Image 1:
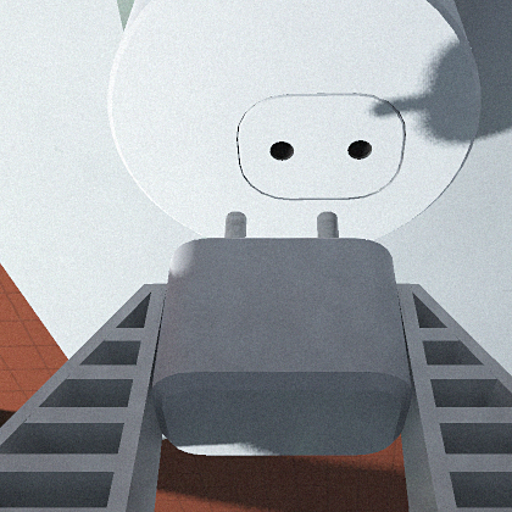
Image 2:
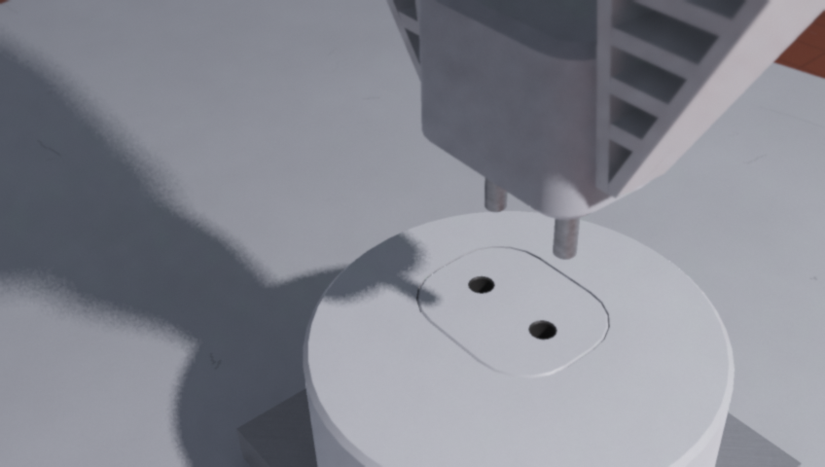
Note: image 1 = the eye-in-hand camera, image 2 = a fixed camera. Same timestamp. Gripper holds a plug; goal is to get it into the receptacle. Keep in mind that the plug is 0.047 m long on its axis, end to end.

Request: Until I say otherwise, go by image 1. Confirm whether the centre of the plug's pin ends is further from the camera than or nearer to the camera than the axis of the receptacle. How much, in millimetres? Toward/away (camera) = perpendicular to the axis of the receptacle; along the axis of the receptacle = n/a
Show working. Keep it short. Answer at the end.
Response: Image 1: tip at [281, 217], receptacle at [320, 150]
Image 2: tip at [528, 230], receptacle at [511, 306]
Let g be the gap along the axis, d the offset away from image 1's camera, and s the offset to the right in image 1
s ≈ -9.0 mm
In image 1 it looks 13.4 mm out along the axis: 0.62 g + 0.78 d + 0.03 s = 13.4
In image 2 it looks 2.8 mm across the axis (right is positive): 0.71 d - 0.71 s = 2.8
Solving: g = 28.4 mm, d = -5.1 mm
Answer: Nearer, 5.1 mm

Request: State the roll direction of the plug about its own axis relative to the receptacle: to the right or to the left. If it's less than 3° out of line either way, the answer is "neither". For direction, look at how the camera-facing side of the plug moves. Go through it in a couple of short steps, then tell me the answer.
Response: Across its tip, its midline runs from [226, 217] to [337, 217]
Matched to the receptacle, that would run from [226, 218] to [337, 215]
So it's rolled about 2° to the right
Answer: neither

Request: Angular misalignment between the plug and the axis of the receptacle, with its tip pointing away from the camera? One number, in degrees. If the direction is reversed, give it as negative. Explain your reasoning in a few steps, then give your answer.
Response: If it were straight, the plug would be seen about 44° from end-on
It's seen about 45° from end-on
Its rear end leans 45 - 44 = 1° further from the camera, so its tip points nearer to the camera
Answer: -1

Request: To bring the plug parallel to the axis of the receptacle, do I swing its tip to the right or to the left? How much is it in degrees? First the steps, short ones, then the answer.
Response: Tip at [281, 217]
30 mm back along its center line: [281, 335]
If it were straight, that would be at [279, 333]
The difference has a component of 2.1 px to the right
At about 5.58 px/mm, that's 2.1 / 5.58 = 0.4 mm
Its rear end leans asin(0.4 / 30) = 1° that way, so its tip points to the left
Answer: Right, 1°

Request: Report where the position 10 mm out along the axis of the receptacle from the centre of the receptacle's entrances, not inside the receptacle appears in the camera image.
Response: [321, 177]

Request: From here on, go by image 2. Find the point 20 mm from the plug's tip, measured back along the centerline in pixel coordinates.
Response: [533, 138]

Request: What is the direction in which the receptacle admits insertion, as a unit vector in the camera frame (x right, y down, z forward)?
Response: [0.04, 0.79, 0.61]

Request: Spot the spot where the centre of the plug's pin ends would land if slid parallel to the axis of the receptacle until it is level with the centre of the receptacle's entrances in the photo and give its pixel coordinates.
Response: [523, 339]

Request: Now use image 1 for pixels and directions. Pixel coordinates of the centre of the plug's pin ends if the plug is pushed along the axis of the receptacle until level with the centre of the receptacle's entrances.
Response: [283, 134]
